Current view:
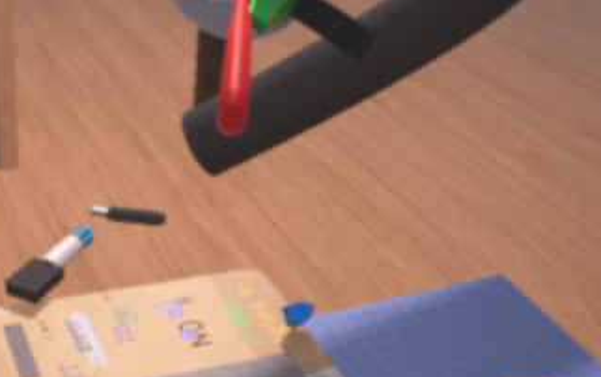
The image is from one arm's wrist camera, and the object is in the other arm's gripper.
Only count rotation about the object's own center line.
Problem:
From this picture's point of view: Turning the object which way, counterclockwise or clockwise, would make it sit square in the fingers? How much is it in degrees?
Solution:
24° clockwise
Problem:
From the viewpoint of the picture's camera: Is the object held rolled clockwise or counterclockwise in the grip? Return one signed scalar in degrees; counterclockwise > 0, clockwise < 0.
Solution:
24
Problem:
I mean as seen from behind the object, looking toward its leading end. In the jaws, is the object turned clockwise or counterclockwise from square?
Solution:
clockwise
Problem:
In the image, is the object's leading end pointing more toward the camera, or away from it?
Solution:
toward
